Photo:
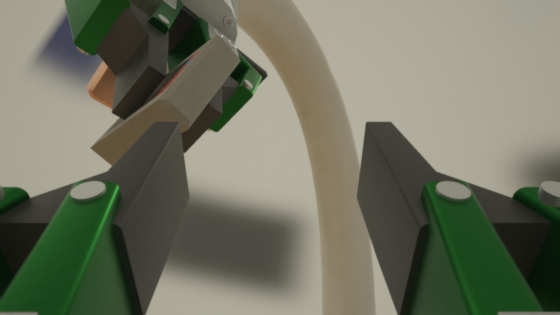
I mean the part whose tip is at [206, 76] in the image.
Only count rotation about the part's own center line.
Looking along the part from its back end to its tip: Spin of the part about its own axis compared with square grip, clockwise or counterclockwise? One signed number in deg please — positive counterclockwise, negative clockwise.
15
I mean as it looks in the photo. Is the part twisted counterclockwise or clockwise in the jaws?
clockwise
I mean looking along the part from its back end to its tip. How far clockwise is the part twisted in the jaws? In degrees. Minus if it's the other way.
-15
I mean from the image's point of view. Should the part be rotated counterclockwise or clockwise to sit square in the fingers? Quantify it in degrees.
15 degrees counterclockwise
